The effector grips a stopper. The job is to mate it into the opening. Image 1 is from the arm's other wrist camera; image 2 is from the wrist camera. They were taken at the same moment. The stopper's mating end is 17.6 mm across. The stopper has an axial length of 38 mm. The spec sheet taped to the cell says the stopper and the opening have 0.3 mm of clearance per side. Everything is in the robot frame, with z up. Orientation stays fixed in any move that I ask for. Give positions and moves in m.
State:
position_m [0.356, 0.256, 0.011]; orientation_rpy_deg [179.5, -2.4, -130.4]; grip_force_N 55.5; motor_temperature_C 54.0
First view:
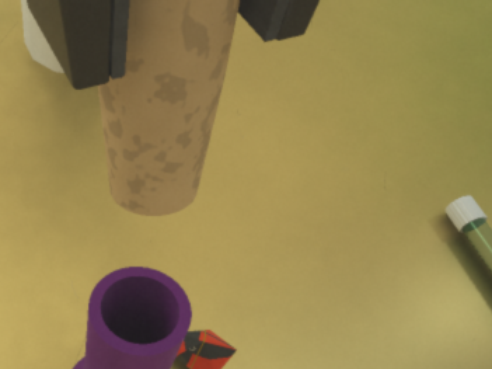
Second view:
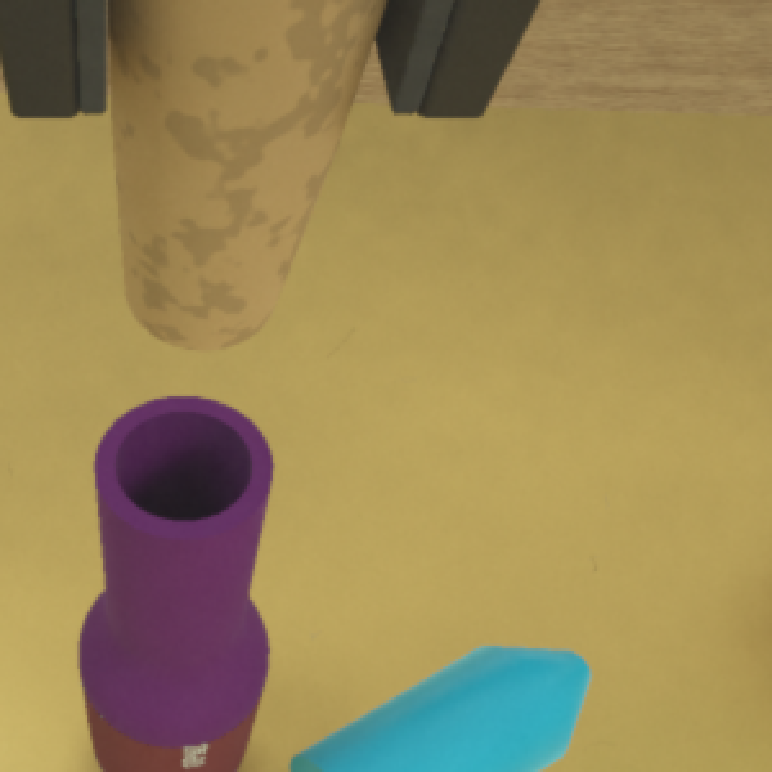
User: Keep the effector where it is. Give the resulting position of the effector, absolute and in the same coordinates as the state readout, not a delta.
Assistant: [0.356, 0.256, 0.011]
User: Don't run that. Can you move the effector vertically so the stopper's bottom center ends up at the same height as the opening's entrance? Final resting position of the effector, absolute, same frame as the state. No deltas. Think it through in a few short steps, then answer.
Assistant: Now at [0.356, 0.256, 0.011]
Move by [0.000, 0.000, -0.033]
x: 0.356 + 0.000 = 0.356
y: 0.256 + 0.000 = 0.256
z: 0.011 - 0.033 = -0.022
Answer: [0.356, 0.256, -0.022]
